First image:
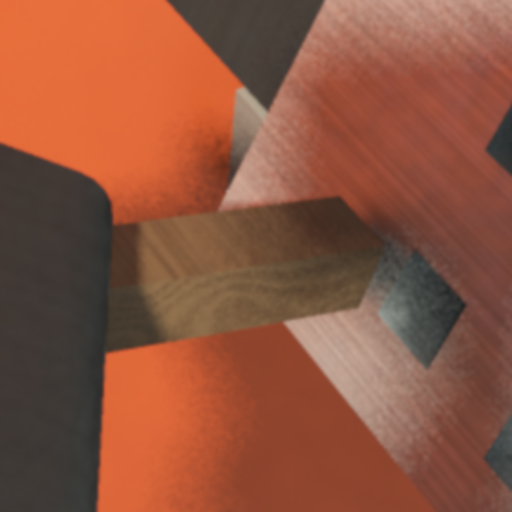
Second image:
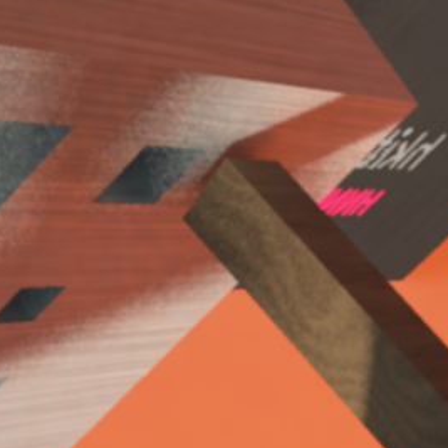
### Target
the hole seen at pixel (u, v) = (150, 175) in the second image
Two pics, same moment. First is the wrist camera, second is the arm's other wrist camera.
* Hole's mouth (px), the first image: (421, 309)
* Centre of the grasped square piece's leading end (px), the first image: (349, 251)
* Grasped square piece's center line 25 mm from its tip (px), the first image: (149, 282)
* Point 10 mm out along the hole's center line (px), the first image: (350, 312)
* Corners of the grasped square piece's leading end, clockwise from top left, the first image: (339, 195), (385, 246), (358, 308), (314, 256)
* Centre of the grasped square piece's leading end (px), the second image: (230, 189)
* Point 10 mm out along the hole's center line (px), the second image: (202, 254)
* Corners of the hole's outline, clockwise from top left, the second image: (146, 145), (207, 149), (154, 204), (91, 202)
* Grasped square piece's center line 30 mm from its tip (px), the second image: (411, 391)
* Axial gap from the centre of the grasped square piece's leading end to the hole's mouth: 2 mm
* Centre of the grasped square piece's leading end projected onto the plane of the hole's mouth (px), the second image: (221, 175)
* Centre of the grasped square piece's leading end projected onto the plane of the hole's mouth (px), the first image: (362, 251)
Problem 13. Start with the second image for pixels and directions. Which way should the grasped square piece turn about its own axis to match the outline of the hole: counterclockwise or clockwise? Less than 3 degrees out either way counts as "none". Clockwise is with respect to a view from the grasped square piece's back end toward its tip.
none
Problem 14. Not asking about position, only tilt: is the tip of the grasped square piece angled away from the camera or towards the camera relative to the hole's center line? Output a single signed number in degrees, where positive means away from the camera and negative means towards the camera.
4
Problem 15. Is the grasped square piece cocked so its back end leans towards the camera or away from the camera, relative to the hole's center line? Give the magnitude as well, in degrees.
Towards, 4 degrees
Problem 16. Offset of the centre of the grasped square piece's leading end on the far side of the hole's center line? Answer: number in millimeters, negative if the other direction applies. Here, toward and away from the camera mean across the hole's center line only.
8
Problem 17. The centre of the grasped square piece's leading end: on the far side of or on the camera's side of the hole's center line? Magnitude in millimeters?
Far side, 8 mm
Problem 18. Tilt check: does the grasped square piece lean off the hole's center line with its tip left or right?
Left
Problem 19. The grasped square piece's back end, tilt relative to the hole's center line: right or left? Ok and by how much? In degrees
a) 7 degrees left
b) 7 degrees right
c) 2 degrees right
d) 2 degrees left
b
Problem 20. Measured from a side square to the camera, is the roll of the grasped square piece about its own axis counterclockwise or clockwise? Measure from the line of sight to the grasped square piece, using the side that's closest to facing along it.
Counterclockwise
